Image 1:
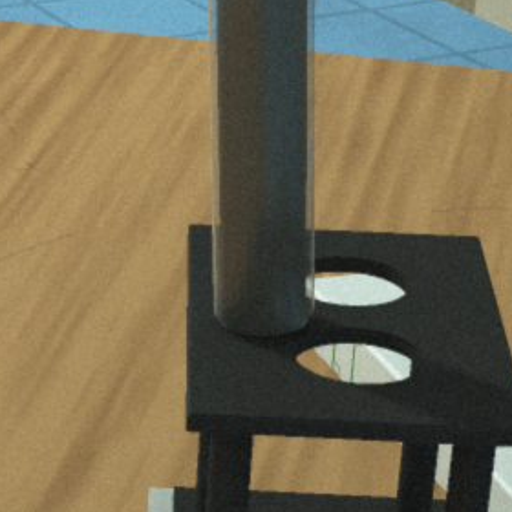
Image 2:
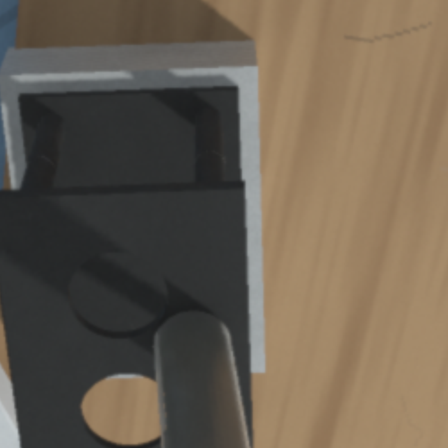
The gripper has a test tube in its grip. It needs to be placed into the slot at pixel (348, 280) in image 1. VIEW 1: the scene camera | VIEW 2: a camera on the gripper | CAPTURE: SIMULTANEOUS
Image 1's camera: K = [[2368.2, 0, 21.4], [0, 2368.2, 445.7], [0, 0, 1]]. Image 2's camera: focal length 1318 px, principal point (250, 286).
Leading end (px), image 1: (264, 317)
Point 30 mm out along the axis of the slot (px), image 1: (368, 54)
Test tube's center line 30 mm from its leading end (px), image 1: (262, 83)
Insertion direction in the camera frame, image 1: [-0.02, 0.89, 0.46]
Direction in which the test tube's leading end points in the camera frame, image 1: [0.05, 0.89, 0.46]
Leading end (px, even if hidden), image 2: (191, 341)
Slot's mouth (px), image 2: (128, 414)
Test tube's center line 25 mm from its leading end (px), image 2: (203, 432)
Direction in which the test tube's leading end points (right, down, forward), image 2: [-0.11, -0.48, 0.87]
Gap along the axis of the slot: 0.6 mm
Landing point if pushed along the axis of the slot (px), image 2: (191, 339)
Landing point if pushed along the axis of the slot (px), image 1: (263, 321)

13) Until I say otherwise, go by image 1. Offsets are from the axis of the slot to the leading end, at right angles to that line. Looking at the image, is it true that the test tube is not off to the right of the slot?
Yes

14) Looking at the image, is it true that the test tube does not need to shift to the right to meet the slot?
No

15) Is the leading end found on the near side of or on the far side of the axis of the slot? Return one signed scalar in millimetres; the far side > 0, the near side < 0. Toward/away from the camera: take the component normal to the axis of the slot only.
-14.7

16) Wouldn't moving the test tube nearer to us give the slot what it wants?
No

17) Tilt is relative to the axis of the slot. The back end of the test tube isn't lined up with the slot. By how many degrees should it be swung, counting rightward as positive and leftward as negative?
+4°

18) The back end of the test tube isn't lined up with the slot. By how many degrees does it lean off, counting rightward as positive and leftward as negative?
-4°
